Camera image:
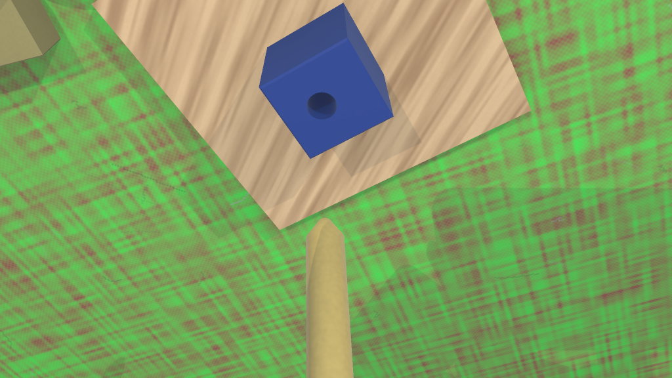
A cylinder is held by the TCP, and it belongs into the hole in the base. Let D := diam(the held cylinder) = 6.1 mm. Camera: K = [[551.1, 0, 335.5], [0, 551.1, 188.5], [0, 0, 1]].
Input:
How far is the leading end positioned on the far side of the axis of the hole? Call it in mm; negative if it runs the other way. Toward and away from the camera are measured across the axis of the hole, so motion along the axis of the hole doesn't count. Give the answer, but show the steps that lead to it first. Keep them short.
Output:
Leading end at [324, 221], hole at [321, 106]
Gap along the axis ≈ 39.7 mm
Pushed straight in, it lands at [323, 108]
Its miss has a component of 2.7 px farther from the camera
Scale that way ≈ 4.1 px/mm
Offset = 2.7 / 4.1 = 0.7 mm
=> 0.7
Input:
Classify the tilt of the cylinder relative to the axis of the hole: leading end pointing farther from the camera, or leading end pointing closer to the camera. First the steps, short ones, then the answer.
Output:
Leading end at [324, 221]
20 mm back along its center line: [328, 332]
If it were straight, that would be at [325, 316]
The difference has a component of 17.7 px farther from the camera
At about 5.01 px/mm, that's 17.7 / 5.01 = 3.5 mm
Its back end leans asin(3.5 / 20) = 10° that way, so its leading end points closer to the camera
=> Closer
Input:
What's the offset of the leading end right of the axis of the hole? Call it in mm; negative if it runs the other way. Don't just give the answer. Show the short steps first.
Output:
Leading end at [324, 221], hole at [321, 106]
Gap along the axis ≈ 39.7 mm
Pushed straight in, it lands at [323, 108]
Its miss has a component of 1.4 px right
Scale that way ≈ 4.55 px/mm
Offset = 1.4 / 4.55 = 0.3 mm
=> 0.3
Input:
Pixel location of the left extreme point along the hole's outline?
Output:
[306, 106]
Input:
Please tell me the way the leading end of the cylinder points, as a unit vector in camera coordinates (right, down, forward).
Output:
[-0.04, -0.71, 0.70]
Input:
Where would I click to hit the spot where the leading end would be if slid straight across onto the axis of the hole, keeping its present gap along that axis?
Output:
[322, 218]
